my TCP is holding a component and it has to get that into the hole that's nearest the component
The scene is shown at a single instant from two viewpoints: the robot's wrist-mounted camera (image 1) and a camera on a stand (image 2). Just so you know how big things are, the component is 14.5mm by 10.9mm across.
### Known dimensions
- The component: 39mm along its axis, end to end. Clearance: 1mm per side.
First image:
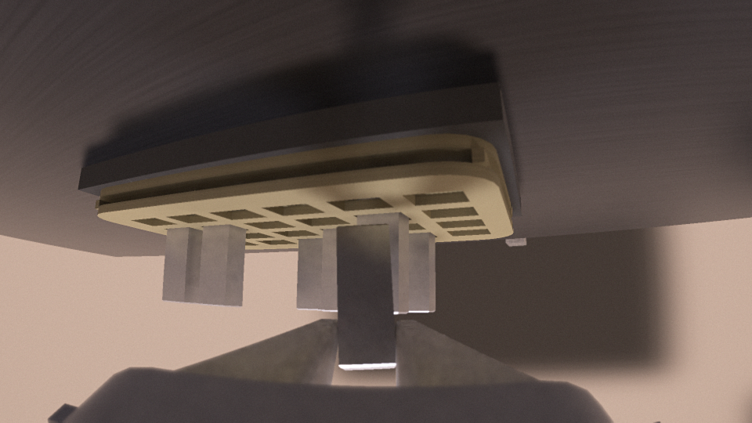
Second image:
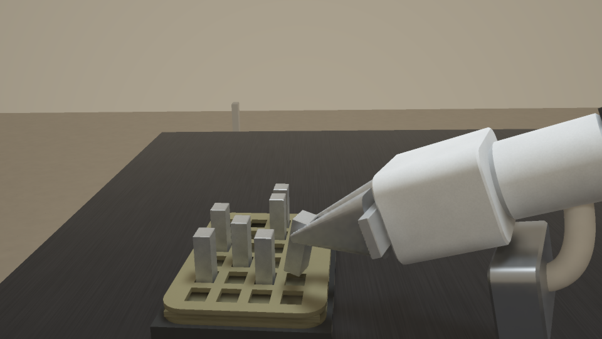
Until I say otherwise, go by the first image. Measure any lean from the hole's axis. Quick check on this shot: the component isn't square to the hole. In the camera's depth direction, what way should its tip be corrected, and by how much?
Toward the camera, 12°

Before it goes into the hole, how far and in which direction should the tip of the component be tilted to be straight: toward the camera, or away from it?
12° toward the camera

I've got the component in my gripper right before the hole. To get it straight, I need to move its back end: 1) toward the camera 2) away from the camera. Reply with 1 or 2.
2

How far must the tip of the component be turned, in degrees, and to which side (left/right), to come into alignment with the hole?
3 degrees, right

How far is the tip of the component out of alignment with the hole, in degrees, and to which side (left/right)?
3 degrees, left

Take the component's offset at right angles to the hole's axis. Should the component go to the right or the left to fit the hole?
It should go to the left.

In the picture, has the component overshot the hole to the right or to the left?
It has overshot to the right.

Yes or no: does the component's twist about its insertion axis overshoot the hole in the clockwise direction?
Yes
